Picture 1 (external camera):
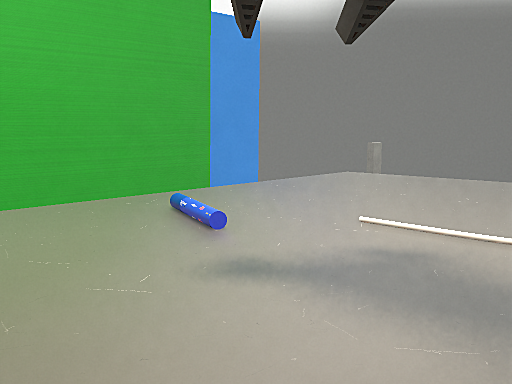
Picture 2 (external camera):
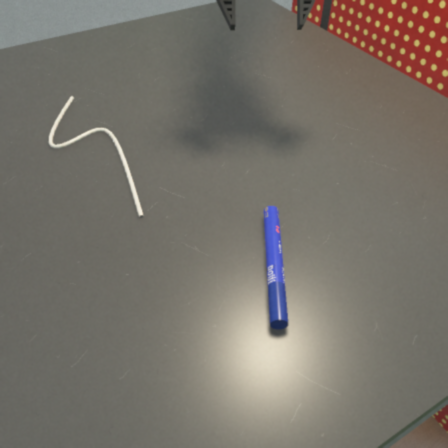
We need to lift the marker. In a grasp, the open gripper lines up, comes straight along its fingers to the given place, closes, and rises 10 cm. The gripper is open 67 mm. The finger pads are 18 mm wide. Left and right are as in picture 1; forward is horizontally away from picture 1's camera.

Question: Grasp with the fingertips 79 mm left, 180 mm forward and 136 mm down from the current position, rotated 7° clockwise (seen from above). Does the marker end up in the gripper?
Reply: Yes.
